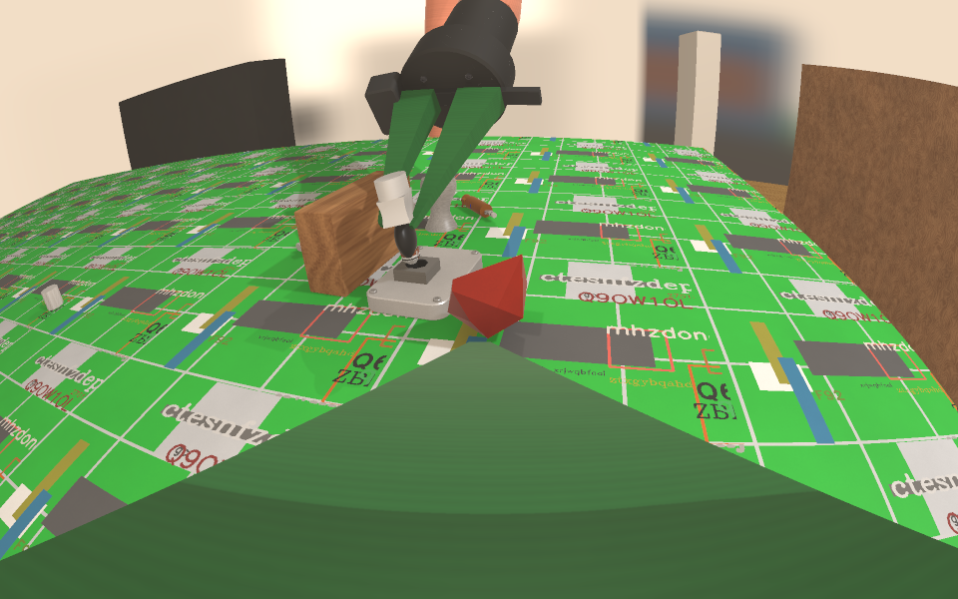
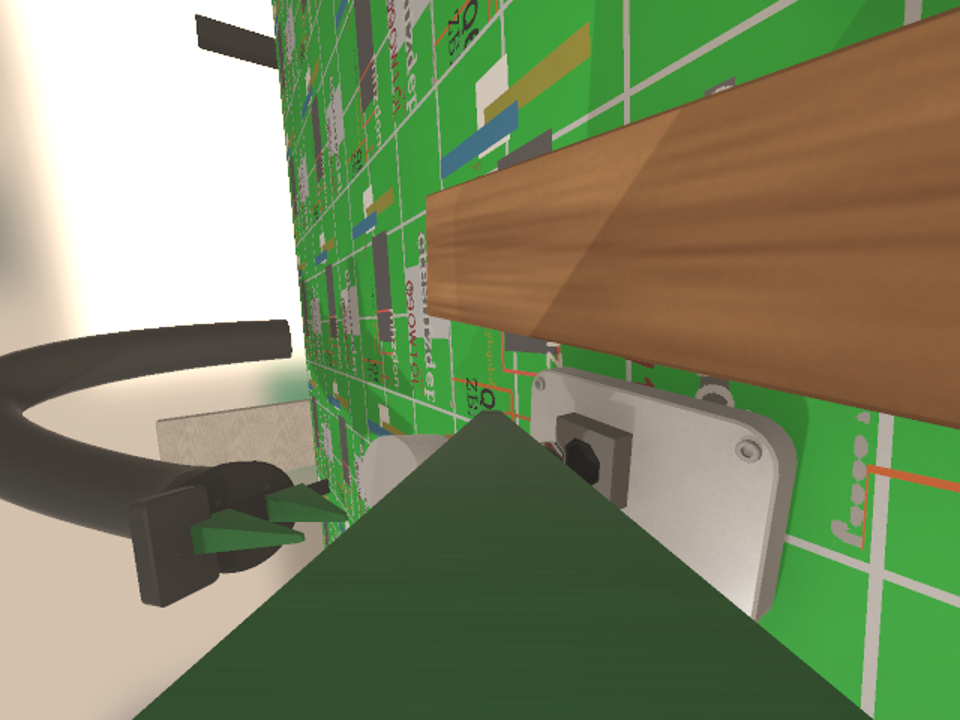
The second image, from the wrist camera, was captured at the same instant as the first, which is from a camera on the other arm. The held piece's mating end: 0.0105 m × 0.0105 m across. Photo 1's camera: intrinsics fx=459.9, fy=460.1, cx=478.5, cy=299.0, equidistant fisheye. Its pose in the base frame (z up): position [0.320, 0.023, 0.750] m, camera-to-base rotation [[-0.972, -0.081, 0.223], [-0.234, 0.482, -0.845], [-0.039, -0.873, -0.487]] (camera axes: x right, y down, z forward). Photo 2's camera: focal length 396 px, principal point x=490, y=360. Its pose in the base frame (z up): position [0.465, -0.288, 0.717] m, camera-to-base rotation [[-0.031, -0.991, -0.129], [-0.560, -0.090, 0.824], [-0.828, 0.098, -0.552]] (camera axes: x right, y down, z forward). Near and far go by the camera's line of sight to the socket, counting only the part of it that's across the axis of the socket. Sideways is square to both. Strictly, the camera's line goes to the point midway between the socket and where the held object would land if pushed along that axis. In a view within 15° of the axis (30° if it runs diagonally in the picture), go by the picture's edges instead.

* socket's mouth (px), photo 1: x=416, y=263
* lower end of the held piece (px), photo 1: x=412, y=262
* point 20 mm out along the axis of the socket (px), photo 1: x=413, y=232
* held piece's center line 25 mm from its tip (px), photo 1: x=402, y=223
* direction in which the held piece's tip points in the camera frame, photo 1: [0.21, 0.89, 0.41]
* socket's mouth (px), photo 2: x=581, y=462
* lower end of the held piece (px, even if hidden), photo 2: x=559, y=459
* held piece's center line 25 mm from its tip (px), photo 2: x=492, y=466
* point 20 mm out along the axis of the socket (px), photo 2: x=526, y=481
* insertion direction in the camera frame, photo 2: [0.83, -0.10, 0.55]
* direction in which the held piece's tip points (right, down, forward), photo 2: [0.80, 0.08, 0.60]
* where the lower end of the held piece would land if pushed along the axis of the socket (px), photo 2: x=567, y=457
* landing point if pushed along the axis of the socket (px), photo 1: x=413, y=267

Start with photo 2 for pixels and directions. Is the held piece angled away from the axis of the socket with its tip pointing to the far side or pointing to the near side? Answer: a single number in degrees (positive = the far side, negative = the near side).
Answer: +7.1

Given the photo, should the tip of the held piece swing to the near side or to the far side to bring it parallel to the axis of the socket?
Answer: near side

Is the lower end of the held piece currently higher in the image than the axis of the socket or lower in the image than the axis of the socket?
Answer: higher

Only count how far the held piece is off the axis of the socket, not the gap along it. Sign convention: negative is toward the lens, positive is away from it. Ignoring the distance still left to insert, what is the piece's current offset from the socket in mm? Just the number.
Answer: 4.9

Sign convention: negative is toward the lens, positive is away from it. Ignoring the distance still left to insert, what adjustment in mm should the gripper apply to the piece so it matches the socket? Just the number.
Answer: -4.9

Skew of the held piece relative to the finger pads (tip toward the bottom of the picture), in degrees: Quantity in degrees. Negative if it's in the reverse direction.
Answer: +10.6

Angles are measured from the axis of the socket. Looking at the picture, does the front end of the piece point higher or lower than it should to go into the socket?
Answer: lower

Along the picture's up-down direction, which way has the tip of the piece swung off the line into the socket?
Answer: Downward

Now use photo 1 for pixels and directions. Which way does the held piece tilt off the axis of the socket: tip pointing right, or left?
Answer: right

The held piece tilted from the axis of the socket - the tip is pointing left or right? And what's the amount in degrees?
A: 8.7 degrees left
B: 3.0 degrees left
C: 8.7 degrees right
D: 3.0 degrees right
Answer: C

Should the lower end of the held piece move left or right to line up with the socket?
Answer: right

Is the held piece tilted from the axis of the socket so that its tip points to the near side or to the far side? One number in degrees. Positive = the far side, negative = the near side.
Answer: -6.2
